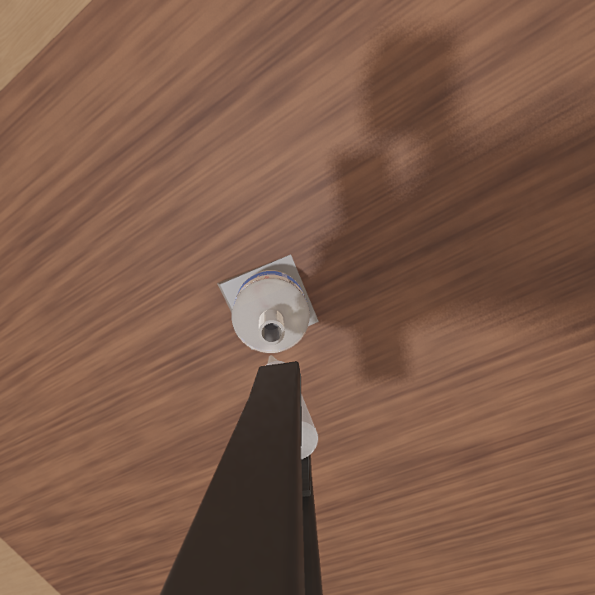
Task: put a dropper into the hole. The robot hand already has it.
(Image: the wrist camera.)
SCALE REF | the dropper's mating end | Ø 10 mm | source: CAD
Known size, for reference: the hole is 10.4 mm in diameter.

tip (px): (271, 357)
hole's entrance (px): (271, 332)
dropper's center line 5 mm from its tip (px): (272, 361)
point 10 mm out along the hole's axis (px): (271, 339)
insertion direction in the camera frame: [-0.09, -0.25, 0.96]
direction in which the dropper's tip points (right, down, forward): [-0.20, -0.24, 0.95]
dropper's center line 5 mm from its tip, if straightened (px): (271, 361)
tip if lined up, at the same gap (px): (271, 340)
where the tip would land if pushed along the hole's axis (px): (270, 348)

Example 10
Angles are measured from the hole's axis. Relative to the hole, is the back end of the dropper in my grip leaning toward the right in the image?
Yes

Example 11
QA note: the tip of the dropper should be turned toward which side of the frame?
Right

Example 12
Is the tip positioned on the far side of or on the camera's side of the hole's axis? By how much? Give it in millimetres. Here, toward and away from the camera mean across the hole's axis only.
far side, 8.5 mm

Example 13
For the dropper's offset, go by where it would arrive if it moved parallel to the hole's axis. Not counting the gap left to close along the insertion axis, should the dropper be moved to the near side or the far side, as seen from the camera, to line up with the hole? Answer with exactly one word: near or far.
near

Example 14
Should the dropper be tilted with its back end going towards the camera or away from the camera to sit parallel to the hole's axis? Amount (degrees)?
0°
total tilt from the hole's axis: 6°
